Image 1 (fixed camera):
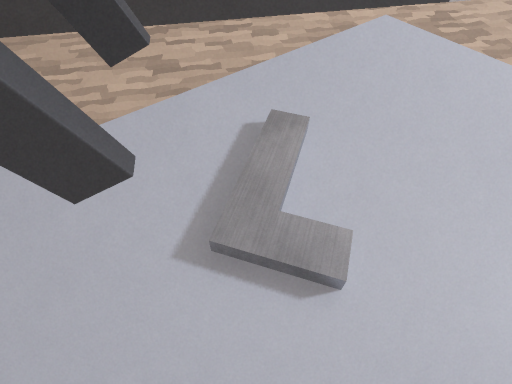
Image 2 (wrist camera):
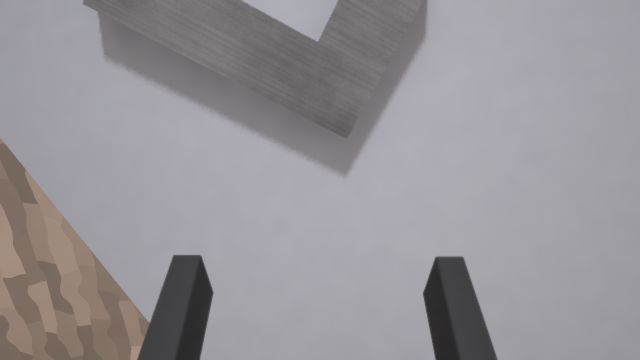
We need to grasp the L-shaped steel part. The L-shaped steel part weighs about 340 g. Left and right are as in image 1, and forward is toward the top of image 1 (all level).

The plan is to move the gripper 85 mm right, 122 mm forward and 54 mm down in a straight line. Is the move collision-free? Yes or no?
Yes
